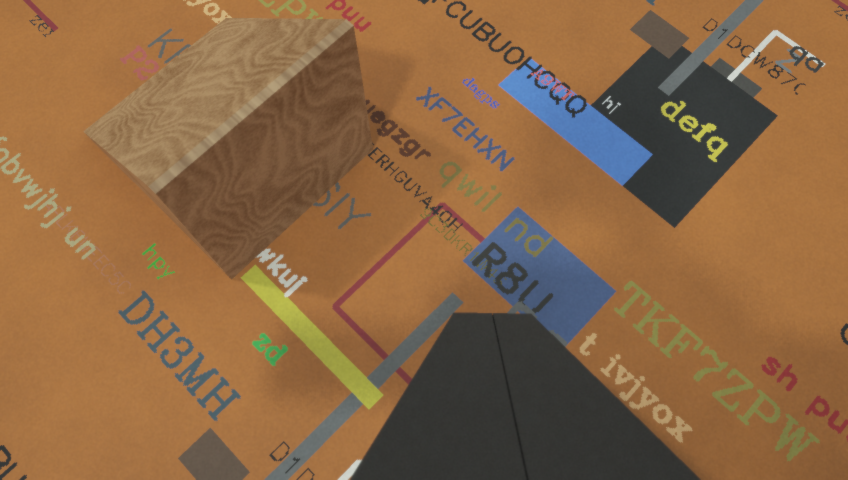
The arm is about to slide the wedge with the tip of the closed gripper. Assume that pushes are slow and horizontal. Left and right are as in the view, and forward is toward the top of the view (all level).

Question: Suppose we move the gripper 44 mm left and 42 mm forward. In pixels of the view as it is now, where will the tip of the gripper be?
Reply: (247, 104)

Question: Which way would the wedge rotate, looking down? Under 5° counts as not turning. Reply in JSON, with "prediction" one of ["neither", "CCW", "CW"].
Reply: {"prediction": "neither"}

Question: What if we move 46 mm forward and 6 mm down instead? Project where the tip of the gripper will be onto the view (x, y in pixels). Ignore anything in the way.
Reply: (480, 105)

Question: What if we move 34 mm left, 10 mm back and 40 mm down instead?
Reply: (316, 416)

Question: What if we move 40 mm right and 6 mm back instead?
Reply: (738, 362)

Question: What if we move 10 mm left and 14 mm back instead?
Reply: (432, 411)

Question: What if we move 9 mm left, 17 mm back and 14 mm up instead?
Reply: (437, 420)

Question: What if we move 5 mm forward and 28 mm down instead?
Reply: (478, 333)
